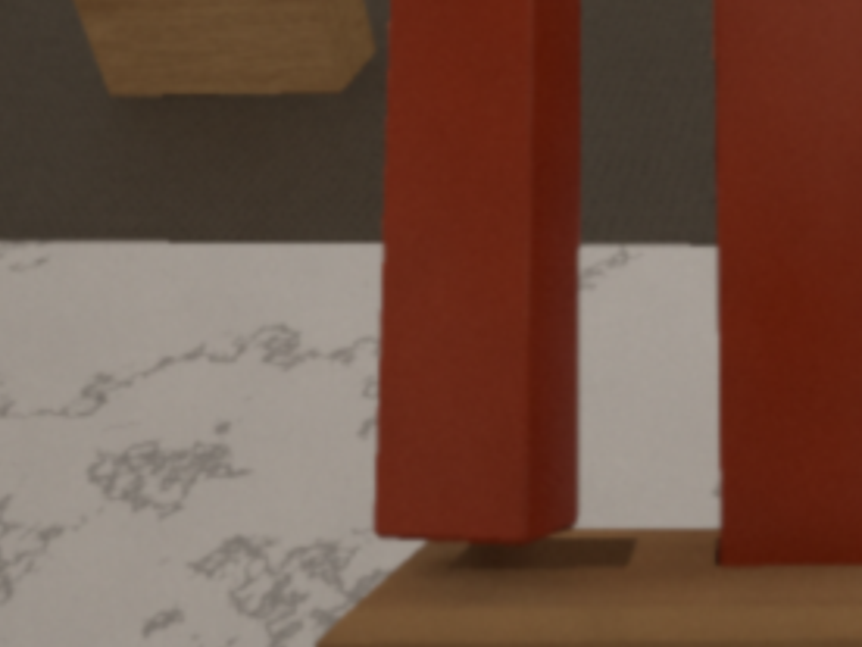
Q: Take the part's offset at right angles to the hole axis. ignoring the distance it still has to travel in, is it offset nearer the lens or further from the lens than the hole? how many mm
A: nearer the lens, 3.9 mm
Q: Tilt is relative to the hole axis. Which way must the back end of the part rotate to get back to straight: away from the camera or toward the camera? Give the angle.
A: Toward the camera, 4°
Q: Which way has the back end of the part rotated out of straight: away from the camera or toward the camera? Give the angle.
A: Away from the camera, 4°
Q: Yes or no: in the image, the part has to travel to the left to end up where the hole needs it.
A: No
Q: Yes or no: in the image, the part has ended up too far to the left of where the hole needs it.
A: Yes
